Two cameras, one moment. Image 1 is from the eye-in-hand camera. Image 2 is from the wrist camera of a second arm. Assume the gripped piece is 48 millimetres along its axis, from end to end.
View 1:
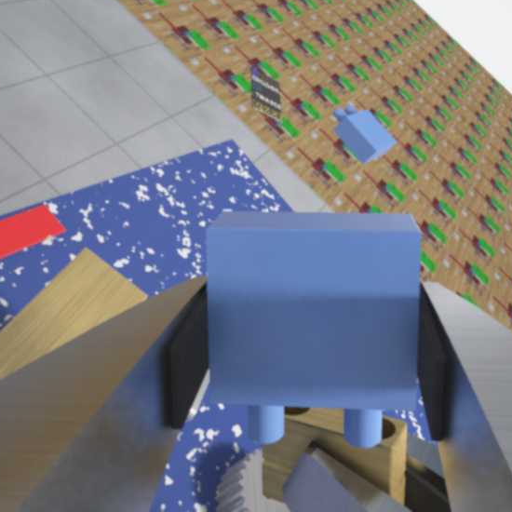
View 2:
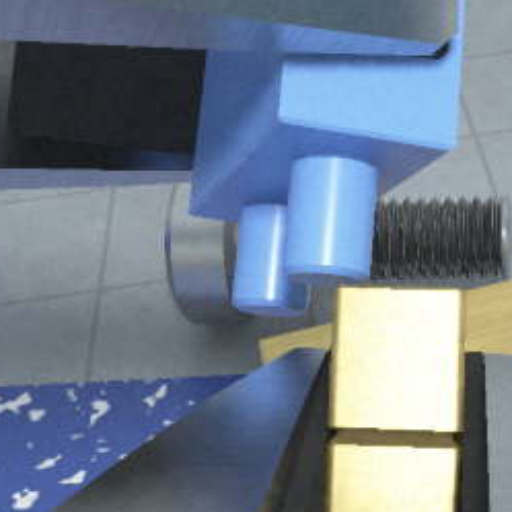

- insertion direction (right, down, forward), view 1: [0.00, 0.98, 0.19]
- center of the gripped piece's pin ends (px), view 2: x=295, y=296
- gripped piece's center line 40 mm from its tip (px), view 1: x=314, y=259
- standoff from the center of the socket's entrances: 1 mm
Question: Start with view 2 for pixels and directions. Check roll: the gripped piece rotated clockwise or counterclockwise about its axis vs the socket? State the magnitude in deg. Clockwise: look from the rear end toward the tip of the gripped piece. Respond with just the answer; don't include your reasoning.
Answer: counterclockwise, 22 degrees
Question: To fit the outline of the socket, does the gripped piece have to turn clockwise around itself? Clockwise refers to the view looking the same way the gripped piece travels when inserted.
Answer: yes
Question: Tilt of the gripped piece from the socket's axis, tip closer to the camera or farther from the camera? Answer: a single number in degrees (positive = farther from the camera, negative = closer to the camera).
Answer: -1
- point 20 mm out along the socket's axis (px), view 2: x=413, y=118
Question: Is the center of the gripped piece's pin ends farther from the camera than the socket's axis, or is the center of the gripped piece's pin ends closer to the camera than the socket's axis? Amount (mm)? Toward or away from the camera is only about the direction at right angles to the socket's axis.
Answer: farther, 1 mm
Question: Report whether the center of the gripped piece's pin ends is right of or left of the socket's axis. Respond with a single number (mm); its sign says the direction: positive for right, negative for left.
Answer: -11
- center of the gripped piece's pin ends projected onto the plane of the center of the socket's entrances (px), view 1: x=313, y=442
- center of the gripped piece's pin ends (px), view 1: x=313, y=436
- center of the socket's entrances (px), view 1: x=333, y=416
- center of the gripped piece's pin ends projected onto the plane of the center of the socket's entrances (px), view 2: x=294, y=309
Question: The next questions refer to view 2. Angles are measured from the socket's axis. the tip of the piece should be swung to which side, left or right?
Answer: right
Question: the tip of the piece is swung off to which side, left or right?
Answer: left
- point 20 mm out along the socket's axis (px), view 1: x=334, y=336
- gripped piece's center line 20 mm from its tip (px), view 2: x=313, y=105
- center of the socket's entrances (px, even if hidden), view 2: x=406, y=313
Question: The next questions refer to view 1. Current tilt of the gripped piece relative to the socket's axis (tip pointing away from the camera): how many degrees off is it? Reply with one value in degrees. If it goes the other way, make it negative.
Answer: -2
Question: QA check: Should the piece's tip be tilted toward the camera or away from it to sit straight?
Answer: The tip should be tilted 2° away from the camera.
